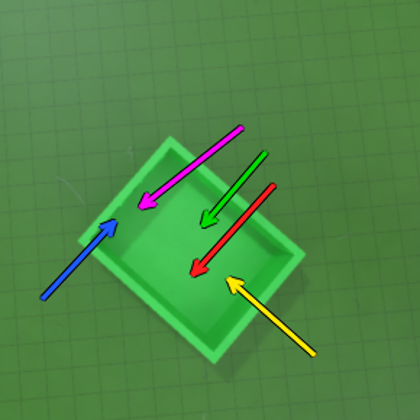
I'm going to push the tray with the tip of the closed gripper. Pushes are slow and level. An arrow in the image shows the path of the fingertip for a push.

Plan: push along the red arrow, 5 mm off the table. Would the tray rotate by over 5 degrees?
Yes
